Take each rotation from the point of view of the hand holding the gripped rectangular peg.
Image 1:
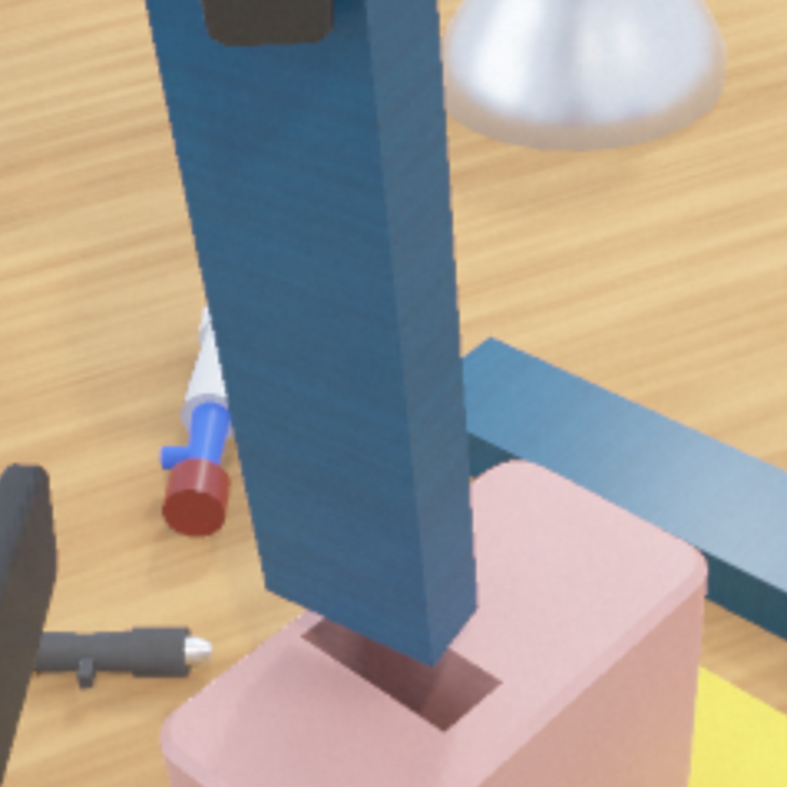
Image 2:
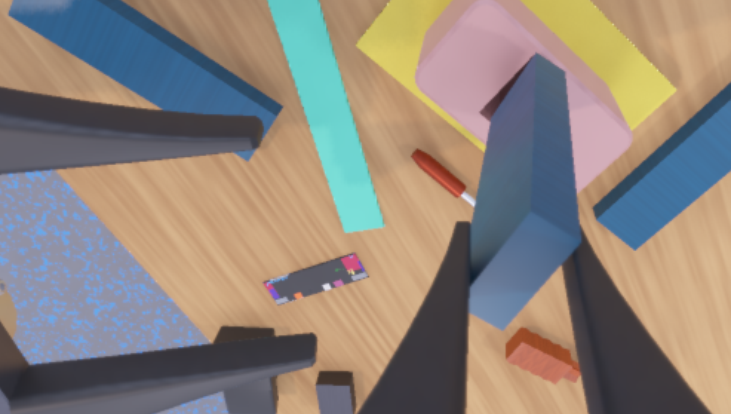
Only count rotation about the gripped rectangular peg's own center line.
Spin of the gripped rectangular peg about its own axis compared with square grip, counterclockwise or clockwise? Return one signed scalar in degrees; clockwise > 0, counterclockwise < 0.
31
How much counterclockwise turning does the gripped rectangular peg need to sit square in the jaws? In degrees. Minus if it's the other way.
31
